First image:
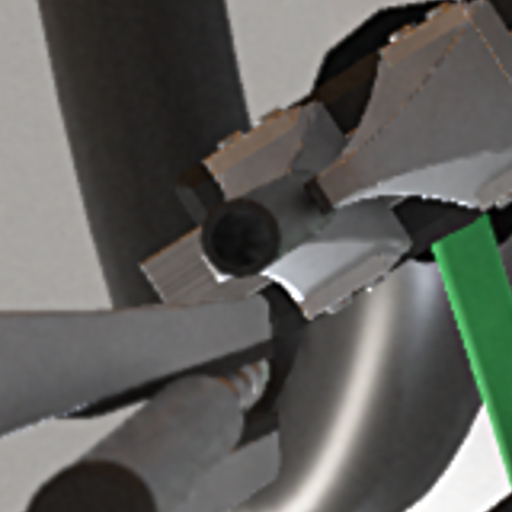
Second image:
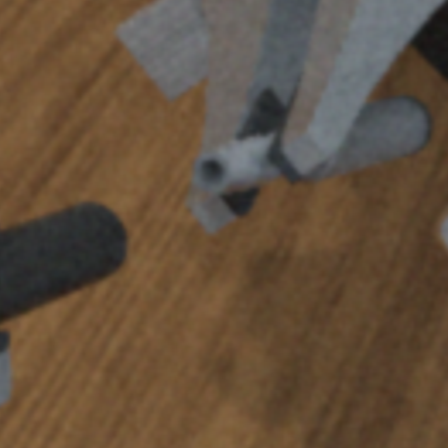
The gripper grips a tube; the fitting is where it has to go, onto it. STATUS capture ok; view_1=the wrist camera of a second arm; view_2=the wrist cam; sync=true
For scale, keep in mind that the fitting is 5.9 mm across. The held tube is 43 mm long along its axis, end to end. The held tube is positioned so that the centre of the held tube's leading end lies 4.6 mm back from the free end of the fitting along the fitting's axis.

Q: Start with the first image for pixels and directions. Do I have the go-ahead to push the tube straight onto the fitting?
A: Not yet. Swing the tube's back end 2° left, pivoting on its leading end. Shift the tube 1.4 mm right and 14.2 mm toward the bottom of the picture. Then guide it straight on.
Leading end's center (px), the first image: [240, 238]
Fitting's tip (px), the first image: [246, 371]
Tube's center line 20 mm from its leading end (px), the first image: [272, 220]
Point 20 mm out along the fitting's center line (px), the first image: [273, 345]
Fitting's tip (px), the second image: [211, 172]
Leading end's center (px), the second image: [91, 241]
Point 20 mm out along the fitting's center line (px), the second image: [134, 191]
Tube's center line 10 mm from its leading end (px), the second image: [48, 257]
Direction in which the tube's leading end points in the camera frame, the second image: [0.20, -0.08, 0.98]
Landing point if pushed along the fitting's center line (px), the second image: [110, 235]
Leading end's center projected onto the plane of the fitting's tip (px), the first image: [233, 242]
